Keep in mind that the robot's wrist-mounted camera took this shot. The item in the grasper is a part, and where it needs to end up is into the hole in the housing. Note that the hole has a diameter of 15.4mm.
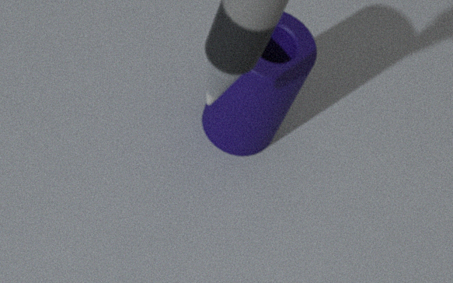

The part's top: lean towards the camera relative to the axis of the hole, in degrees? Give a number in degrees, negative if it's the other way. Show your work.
Bottom at (209, 102)
30 mm back along its center line: (237, 39)
If it were straight, that would be at (232, 35)
The difference has a component of 1.3 px nearer to the camera
At about 3.32 px/mm, that's 1.3 / 3.32 = 0.4 mm
Its top leans asin(0.4 / 30) = 1° that way, so its bottom points further from the camera
Answer: 1
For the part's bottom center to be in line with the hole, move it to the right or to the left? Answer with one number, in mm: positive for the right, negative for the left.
11.3
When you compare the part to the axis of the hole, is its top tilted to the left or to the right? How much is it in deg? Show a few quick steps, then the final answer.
Bottom at (209, 102)
30 mm back along its center line: (237, 39)
If it were straight, that would be at (232, 35)
The difference has a component of 5.8 px to the right
At about 4.35 px/mm, that's 5.8 / 4.35 = 1.3 mm
Its top leans asin(1.3 / 30) = 2° that way, so its bottom points to the left
Answer: 2° right
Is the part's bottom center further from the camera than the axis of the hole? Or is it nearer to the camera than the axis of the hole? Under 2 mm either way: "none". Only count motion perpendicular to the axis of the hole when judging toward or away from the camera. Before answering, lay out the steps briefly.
Bottom at (209, 102), hole at (274, 42)
Gap along the axis ≈ 14.1 mm
Pushed straight in, it lands at (200, 127)
Its miss has a component of 107.0 px nearer to the camera
Scale that way ≈ 2.62 px/mm
Offset = 107.0 / 2.62 = 40.8 mm
Answer: nearer
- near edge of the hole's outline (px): (268, 59)
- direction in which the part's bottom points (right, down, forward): [-0.36, 0.43, 0.83]
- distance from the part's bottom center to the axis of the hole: 42.4 mm
